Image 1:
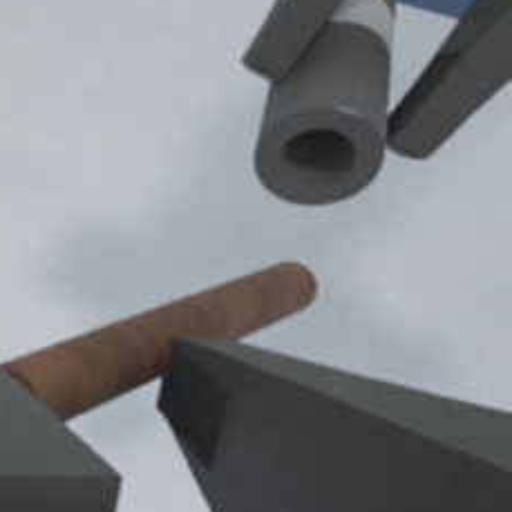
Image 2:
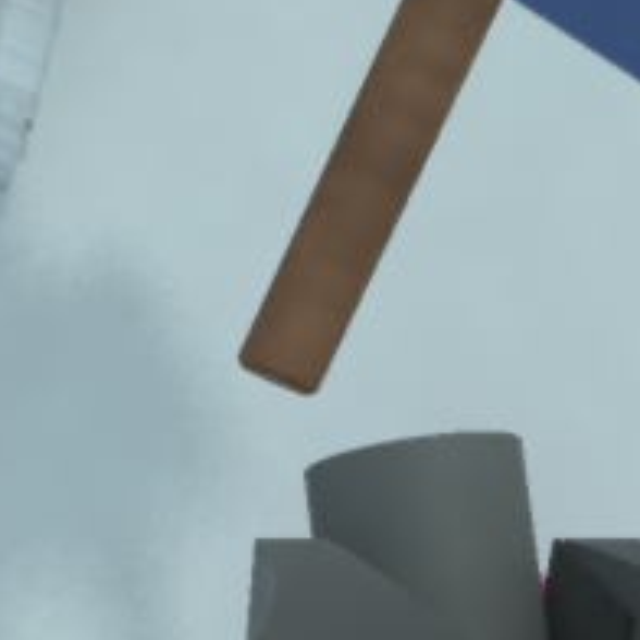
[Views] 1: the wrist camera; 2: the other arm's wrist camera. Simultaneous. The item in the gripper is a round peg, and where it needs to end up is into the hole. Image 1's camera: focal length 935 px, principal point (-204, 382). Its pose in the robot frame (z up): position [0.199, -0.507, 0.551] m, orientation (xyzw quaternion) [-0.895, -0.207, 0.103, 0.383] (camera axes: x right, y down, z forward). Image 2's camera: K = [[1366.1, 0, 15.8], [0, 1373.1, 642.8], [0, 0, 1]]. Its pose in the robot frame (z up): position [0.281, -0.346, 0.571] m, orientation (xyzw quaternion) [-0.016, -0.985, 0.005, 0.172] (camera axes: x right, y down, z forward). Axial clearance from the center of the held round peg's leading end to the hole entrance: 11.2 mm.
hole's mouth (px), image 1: (316, 158)
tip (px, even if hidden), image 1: (289, 287)
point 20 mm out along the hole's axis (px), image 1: (304, 239)
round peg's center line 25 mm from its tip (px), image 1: (224, 314)
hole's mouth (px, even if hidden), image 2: (410, 458)
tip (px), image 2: (274, 381)
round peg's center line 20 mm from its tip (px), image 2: (370, 175)
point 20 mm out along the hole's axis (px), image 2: (380, 222)
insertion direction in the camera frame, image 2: [0.10, 0.99, -0.08]
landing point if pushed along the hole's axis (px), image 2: (288, 499)
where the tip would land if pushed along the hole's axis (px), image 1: (297, 242)
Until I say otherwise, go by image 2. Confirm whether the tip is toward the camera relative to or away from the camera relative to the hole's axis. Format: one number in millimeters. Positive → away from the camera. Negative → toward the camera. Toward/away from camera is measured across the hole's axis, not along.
11.9
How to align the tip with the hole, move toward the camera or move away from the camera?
toward
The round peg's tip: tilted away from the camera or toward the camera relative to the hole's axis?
away
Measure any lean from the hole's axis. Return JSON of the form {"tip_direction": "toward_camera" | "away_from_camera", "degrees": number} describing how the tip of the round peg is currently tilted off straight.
{"tip_direction": "away_from_camera", "degrees": 8}
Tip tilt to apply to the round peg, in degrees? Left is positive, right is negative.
-33°
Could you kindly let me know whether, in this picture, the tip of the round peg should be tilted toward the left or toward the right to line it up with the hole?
The tip should be tilted toward the right.
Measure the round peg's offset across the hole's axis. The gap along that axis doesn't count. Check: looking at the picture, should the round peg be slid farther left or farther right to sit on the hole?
Farther right
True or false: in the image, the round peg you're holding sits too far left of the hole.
True
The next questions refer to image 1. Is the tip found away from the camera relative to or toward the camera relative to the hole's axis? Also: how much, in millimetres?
16.0 mm away
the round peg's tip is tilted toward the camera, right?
no
